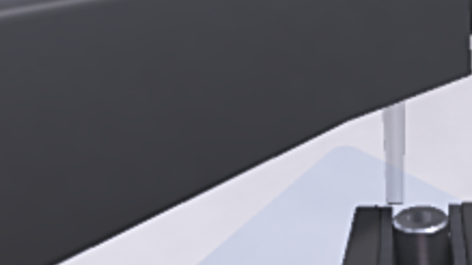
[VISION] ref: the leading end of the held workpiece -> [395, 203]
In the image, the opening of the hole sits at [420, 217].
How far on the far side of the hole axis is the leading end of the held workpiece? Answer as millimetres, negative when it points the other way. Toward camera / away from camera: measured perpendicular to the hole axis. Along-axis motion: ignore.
2.3

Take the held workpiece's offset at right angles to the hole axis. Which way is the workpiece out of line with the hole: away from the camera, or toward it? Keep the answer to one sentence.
It is out of line away from the camera.

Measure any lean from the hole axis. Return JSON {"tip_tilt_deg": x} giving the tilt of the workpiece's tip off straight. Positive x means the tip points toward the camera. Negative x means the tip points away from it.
{"tip_tilt_deg": 19}

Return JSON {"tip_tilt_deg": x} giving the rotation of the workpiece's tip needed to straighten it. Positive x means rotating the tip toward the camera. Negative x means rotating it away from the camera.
{"tip_tilt_deg": -19}
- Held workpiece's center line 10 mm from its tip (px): [393, 138]
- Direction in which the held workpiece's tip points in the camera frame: [0.01, 0.98, -0.19]
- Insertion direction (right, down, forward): [0.07, 0.99, 0.14]
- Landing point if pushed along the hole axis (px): [395, 211]
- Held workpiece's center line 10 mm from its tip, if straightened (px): [390, 143]
